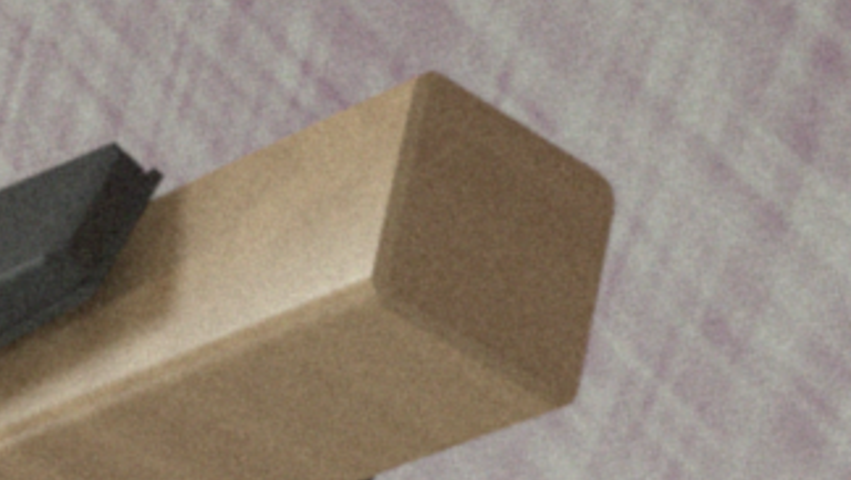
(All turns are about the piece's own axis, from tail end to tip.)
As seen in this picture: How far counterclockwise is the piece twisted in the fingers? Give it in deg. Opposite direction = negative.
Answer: +16
